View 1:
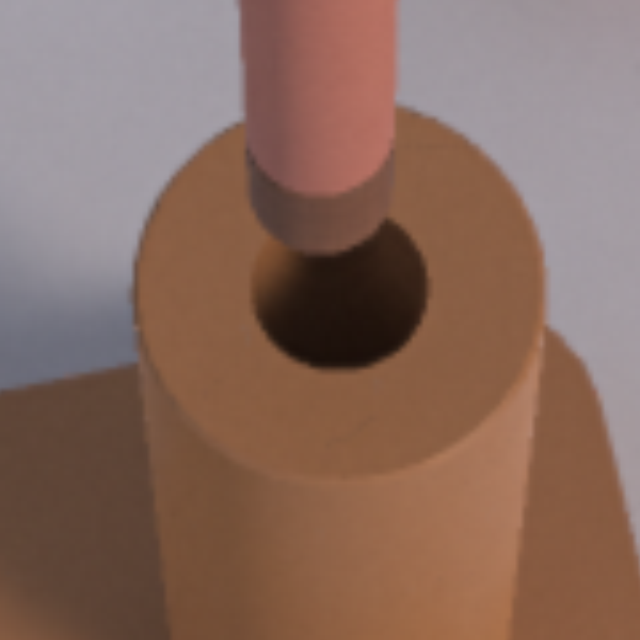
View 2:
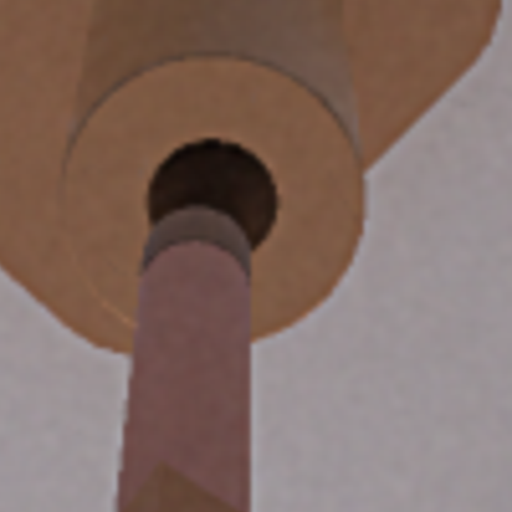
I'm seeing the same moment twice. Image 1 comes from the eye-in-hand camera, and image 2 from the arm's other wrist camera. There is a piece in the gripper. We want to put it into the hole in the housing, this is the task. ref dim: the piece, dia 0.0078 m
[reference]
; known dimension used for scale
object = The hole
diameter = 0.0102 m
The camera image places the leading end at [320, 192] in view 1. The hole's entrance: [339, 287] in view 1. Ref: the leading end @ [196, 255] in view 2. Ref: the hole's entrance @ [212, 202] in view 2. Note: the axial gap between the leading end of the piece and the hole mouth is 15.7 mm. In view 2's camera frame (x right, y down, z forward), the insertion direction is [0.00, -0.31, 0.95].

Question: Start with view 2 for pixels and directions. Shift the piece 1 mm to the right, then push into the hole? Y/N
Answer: Yes. It's already straight, so go ahead.
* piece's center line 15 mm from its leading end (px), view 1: [319, 83]
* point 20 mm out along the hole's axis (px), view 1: [339, 153]
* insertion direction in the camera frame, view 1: [0.00, 0.26, 0.96]
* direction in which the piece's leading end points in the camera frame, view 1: [0.00, 0.26, 0.97]
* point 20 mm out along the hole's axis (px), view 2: [209, 281]
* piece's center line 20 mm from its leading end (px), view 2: [191, 343]
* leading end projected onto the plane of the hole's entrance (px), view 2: [199, 195]
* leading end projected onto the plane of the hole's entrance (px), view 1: [321, 295]
